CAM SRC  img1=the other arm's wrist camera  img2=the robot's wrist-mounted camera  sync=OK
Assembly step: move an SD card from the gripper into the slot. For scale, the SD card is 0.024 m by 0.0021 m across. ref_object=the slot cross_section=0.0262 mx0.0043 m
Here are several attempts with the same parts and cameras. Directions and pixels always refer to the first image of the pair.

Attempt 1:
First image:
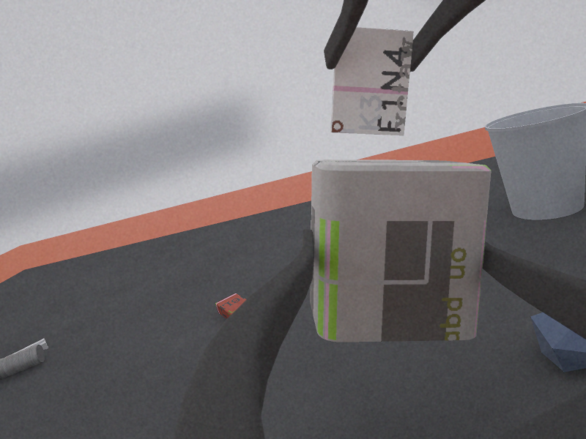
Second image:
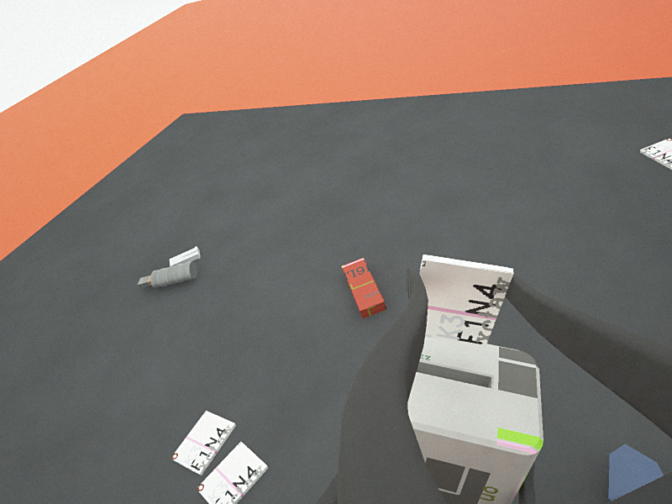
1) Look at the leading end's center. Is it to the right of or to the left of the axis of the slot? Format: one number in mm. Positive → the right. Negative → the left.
-4.1
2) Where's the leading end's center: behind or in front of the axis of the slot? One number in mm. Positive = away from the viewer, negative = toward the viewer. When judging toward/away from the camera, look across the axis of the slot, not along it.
5.2
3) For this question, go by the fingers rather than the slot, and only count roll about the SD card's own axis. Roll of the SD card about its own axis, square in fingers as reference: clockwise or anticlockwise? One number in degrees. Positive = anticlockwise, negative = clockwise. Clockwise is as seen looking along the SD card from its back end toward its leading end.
-8
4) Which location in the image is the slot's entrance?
[379, 161]

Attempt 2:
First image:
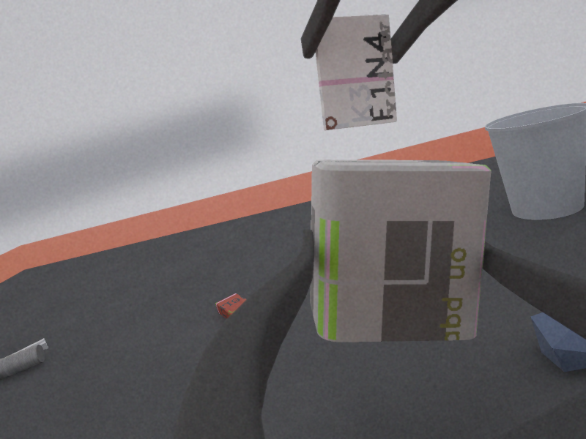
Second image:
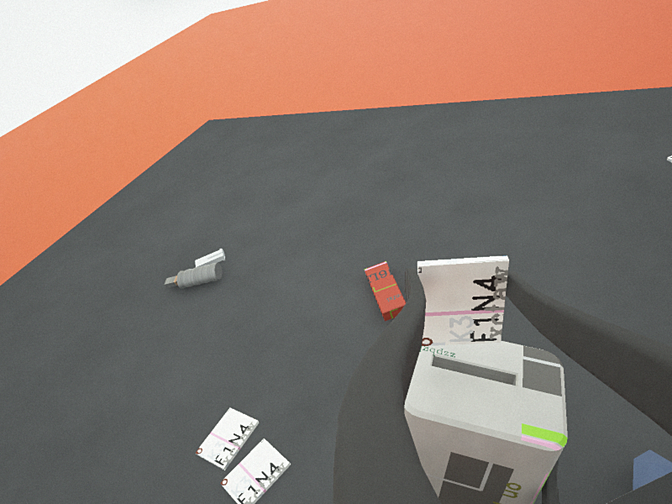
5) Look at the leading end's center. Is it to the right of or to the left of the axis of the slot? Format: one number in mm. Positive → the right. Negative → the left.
-5.9
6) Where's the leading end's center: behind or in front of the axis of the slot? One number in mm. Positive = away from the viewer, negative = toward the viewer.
-1.3
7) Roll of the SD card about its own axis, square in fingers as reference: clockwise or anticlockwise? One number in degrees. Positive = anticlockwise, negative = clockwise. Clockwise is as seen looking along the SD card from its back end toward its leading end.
0
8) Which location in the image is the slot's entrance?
[379, 161]

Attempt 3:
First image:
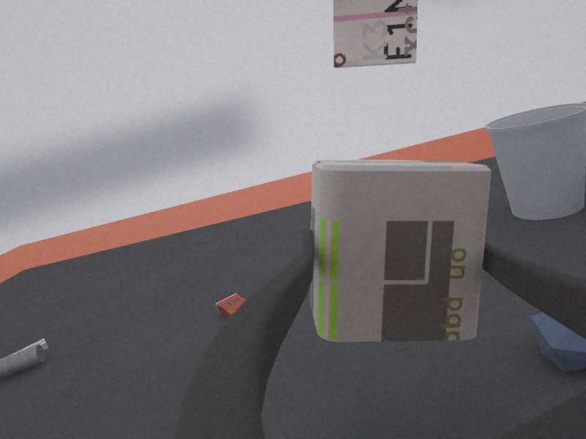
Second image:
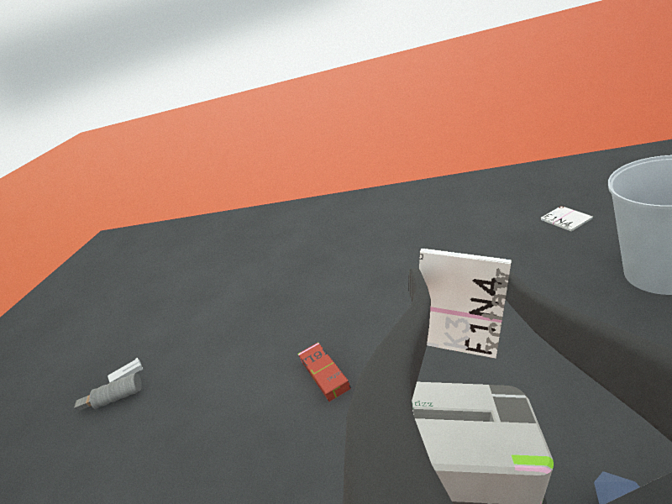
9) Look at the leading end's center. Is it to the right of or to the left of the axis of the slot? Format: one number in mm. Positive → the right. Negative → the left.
-2.7
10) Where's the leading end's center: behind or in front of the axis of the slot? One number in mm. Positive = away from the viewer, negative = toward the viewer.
-2.5
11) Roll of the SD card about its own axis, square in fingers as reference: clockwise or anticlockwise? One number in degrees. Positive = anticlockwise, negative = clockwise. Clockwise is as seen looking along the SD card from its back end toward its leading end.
-16
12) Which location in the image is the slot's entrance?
[379, 161]

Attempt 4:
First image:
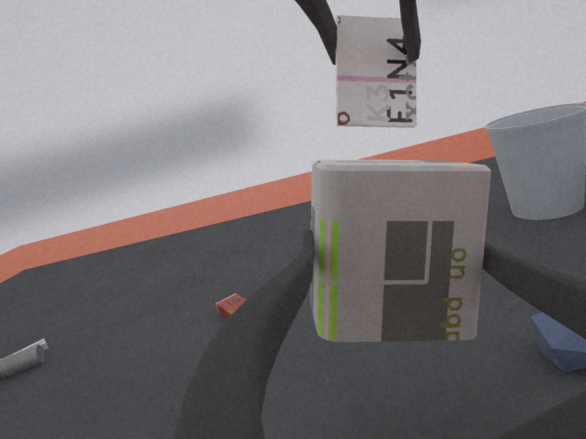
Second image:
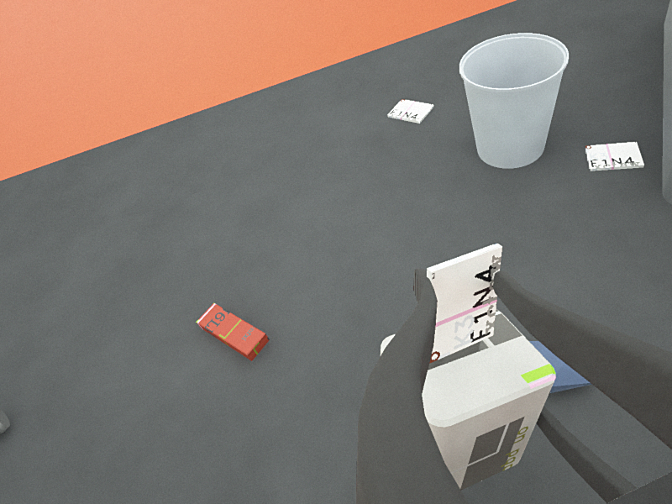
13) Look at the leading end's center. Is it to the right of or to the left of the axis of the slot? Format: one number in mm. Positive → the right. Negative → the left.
-1.2
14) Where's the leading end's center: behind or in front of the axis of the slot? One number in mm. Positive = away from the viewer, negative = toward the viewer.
-6.2
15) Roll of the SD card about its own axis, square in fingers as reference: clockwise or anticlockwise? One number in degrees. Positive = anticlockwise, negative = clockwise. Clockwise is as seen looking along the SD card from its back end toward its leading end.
30
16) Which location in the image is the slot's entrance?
[379, 161]

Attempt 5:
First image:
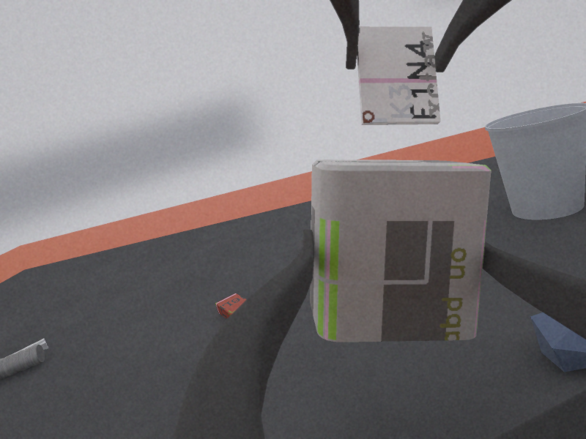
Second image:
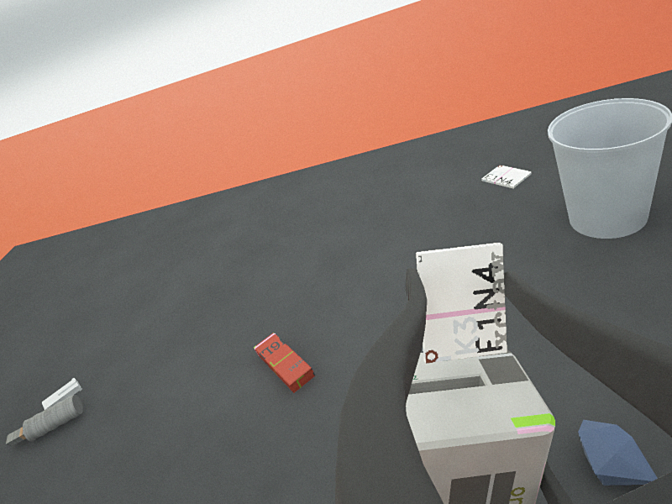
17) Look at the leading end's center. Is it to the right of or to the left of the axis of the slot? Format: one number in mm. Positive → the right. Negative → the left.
6.1
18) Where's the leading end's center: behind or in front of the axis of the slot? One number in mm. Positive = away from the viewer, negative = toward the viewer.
-0.5
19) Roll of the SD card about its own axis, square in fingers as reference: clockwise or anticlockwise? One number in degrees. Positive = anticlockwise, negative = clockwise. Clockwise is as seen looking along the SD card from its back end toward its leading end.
9
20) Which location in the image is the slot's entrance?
[379, 161]
